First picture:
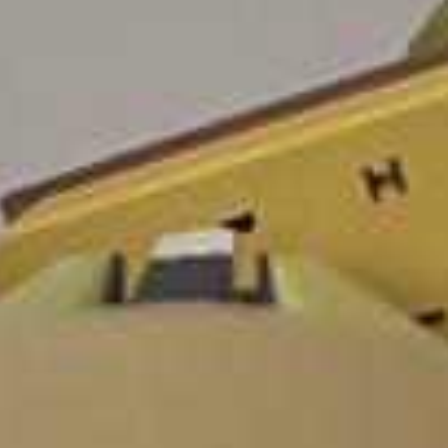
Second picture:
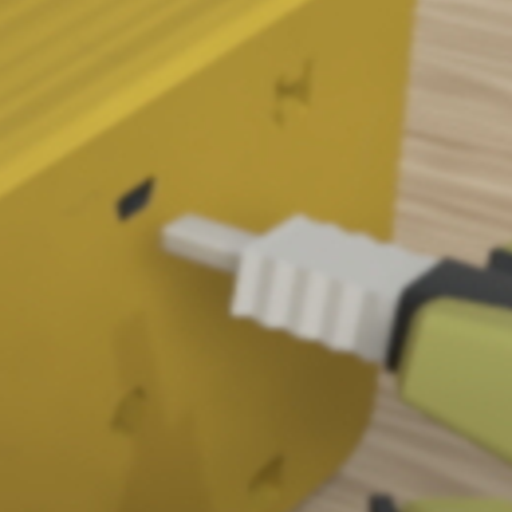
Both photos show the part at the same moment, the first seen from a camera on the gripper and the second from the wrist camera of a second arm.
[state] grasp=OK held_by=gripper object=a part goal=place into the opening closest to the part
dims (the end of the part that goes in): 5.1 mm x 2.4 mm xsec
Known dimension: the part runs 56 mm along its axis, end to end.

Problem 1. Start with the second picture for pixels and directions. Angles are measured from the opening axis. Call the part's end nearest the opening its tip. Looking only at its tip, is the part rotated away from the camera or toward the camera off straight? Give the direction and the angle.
Toward the camera, 7°
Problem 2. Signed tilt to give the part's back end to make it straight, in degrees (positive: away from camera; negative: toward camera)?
-7°
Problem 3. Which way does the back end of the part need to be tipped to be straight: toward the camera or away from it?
The back end needs to be tipped toward the camera.
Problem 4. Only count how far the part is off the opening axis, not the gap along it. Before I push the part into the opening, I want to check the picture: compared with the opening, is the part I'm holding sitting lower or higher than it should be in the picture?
lower
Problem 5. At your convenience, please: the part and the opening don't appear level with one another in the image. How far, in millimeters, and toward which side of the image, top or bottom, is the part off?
Toward the bottom, 1 mm
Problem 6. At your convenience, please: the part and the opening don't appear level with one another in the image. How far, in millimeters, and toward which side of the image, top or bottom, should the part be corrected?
Toward the top, 1 mm
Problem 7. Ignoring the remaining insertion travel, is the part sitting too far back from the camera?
No.
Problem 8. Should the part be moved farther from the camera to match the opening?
Yes
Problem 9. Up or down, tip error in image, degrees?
Down 6°
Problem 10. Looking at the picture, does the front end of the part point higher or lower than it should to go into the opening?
lower
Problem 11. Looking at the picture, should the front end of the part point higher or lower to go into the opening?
higher
